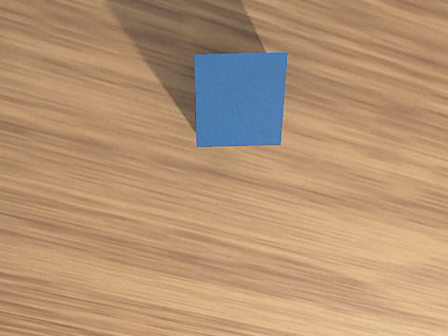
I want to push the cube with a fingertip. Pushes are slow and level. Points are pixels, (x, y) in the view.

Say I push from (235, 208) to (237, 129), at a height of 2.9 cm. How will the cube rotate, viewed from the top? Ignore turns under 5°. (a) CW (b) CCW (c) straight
c
